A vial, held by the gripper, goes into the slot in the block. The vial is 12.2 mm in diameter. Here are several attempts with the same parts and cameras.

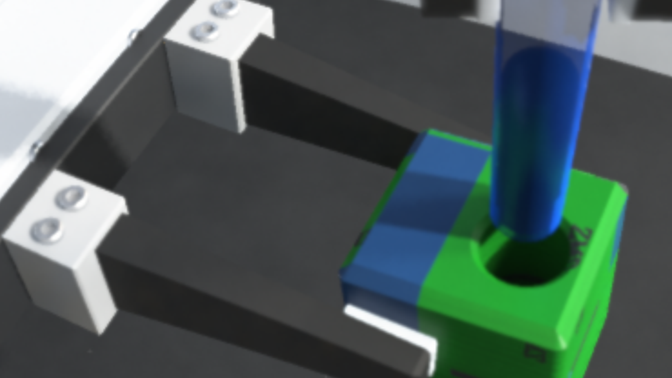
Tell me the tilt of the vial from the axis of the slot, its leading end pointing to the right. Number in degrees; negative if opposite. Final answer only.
-1.5

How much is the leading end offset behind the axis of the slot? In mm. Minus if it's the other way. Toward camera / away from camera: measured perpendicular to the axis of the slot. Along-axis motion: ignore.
+4.7

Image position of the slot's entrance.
[524, 244]

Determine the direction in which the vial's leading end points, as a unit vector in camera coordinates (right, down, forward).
[0.02, 0.36, 0.93]

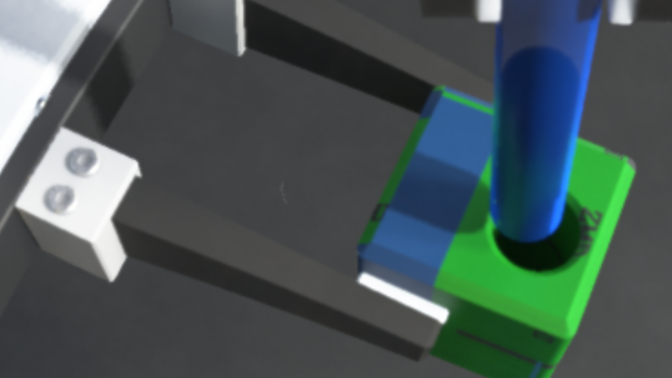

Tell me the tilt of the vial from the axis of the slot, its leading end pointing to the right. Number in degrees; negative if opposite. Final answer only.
+4.4

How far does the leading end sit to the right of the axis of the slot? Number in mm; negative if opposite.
-2.9

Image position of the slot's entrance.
[537, 227]

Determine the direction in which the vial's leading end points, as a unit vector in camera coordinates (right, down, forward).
[0.02, 0.36, 0.93]

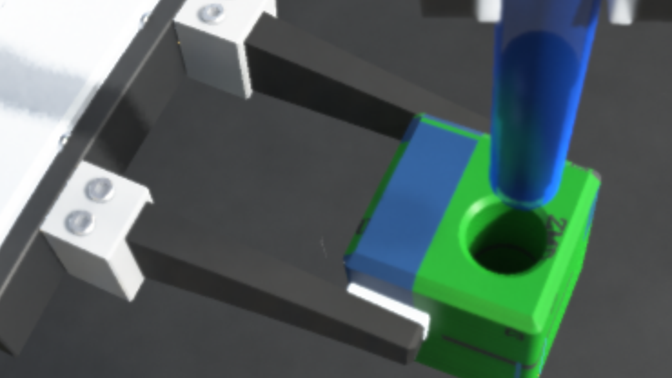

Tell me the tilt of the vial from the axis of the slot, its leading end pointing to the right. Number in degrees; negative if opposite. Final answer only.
-0.9

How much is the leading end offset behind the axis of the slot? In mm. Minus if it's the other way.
-0.8

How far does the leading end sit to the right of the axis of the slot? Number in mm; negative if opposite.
+2.3

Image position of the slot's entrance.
[506, 234]

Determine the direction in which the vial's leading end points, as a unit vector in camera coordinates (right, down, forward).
[0.02, 0.27, 0.96]

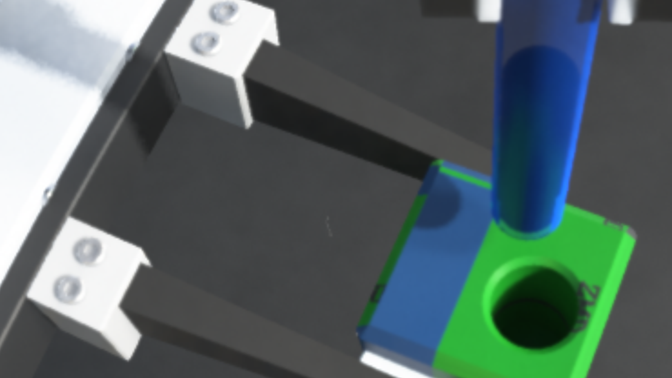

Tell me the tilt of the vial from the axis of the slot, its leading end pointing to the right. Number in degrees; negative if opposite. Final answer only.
+0.1

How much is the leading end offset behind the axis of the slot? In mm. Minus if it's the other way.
+12.3

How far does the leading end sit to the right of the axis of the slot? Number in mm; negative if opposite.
-3.6

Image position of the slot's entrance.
[534, 304]

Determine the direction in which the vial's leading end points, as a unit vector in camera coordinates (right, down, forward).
[0.02, 0.35, 0.93]

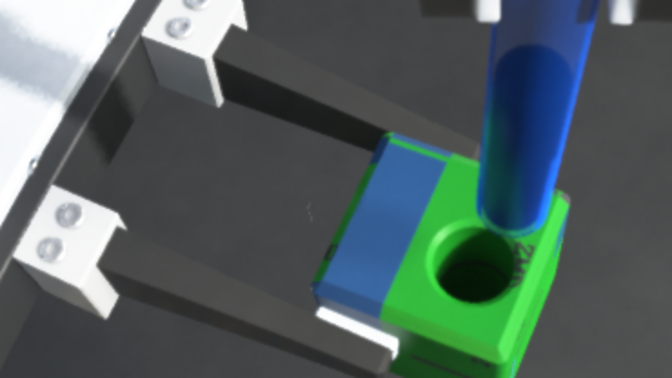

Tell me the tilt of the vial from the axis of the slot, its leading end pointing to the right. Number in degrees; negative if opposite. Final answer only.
-2.0

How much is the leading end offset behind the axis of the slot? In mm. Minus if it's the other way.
+0.7

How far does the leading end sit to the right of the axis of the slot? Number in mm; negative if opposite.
+6.3

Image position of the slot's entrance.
[473, 262]

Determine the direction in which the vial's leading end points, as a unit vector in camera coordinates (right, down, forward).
[-0.01, 0.35, 0.94]

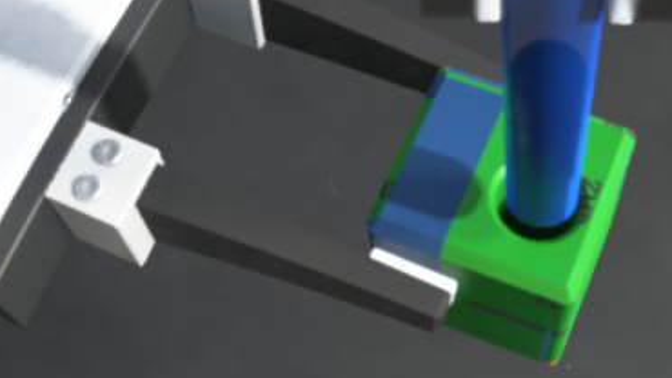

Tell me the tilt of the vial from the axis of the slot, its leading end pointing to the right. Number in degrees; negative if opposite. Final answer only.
+1.9

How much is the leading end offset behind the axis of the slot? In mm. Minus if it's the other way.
-4.7

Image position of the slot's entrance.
[538, 198]

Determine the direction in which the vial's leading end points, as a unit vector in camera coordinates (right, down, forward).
[0.06, 0.32, 0.95]

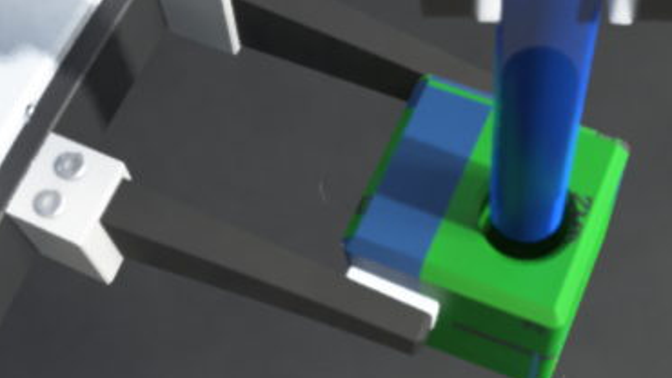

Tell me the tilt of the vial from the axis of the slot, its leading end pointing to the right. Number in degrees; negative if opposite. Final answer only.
0.0

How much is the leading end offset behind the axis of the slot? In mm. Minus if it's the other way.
0.0

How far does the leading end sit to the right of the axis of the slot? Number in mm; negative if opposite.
0.0

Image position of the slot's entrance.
[525, 214]

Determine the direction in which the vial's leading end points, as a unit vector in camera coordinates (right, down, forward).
[0.02, 0.36, 0.93]

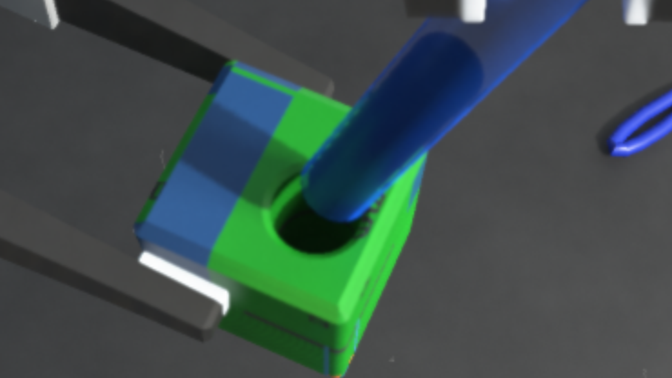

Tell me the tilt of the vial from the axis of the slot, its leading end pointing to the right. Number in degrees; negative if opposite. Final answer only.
-19.5

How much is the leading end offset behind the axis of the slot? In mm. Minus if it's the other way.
+0.7

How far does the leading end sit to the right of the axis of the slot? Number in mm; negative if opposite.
+2.9

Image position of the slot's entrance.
[316, 208]

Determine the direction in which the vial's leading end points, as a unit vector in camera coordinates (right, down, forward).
[-0.44, 0.31, 0.84]
